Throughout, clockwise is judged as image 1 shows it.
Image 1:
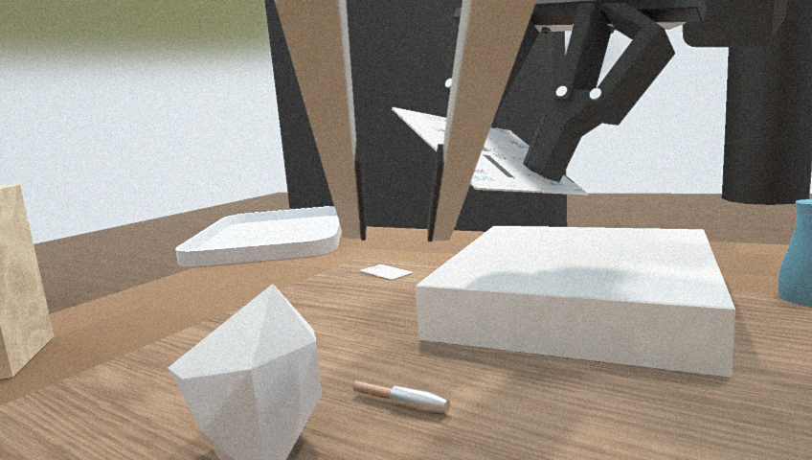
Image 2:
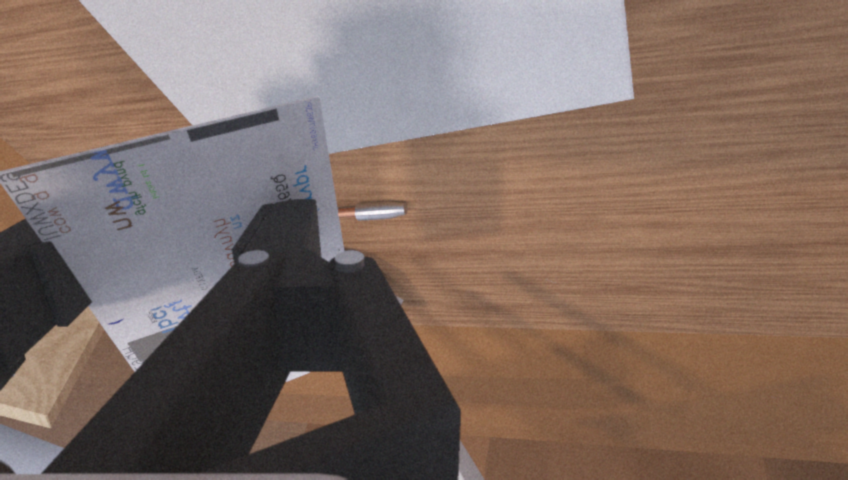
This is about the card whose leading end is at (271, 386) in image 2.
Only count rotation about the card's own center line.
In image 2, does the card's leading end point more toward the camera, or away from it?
Away
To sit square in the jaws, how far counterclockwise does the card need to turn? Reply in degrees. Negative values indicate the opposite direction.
25.5
